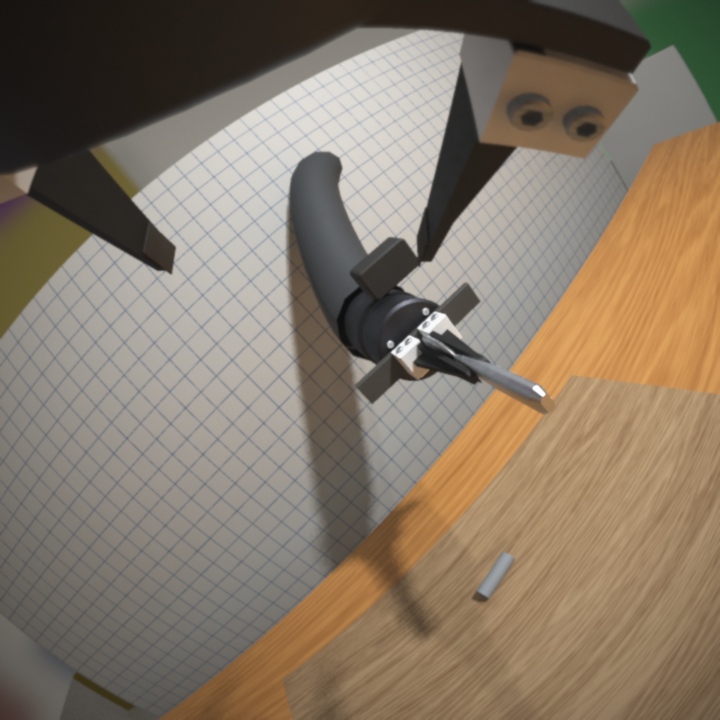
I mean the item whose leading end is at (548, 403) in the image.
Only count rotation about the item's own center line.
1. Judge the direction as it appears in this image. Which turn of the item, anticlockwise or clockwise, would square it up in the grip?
clockwise
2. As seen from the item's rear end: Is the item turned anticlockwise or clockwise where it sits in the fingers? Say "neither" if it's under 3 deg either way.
clockwise
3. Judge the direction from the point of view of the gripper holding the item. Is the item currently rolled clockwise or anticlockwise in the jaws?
clockwise
